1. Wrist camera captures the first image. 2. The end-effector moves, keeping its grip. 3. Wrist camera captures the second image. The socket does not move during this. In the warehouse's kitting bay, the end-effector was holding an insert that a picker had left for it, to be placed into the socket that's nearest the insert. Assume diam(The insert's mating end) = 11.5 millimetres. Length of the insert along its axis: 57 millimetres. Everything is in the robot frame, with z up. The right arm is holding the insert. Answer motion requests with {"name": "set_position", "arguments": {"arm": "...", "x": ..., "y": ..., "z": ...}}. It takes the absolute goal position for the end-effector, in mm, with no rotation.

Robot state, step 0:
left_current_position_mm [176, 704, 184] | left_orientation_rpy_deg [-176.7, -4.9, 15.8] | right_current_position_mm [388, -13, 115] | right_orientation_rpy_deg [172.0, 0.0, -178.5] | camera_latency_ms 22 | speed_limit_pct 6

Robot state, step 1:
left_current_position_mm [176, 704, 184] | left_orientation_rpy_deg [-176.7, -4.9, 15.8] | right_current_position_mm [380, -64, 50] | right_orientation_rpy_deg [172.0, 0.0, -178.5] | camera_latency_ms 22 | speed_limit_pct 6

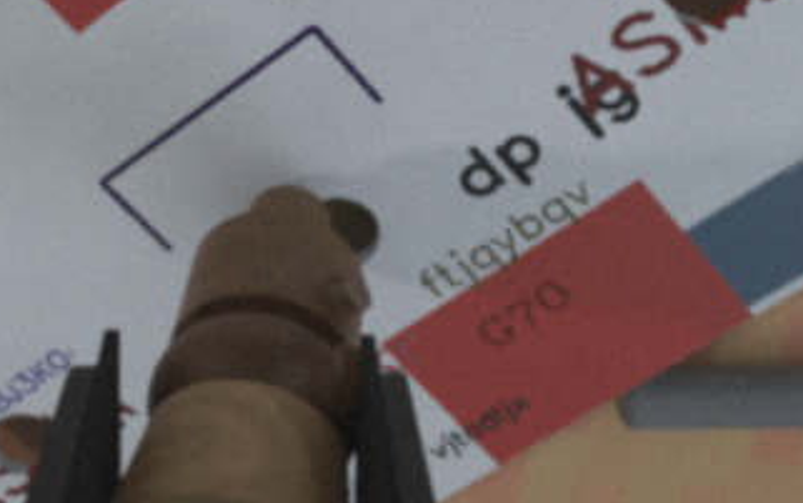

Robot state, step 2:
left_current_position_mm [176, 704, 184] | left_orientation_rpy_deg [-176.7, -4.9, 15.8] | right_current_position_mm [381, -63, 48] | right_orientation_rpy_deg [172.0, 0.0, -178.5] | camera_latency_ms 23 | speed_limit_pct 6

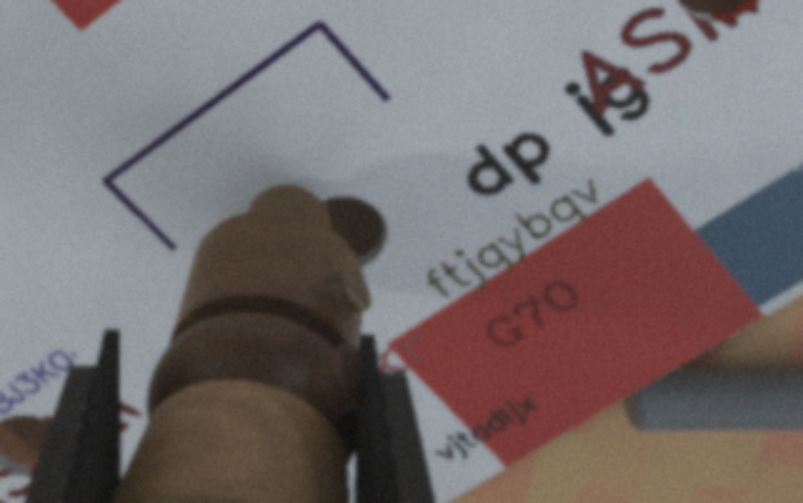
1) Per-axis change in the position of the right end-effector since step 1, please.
[1, 1, -2]
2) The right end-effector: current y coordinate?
-63 mm
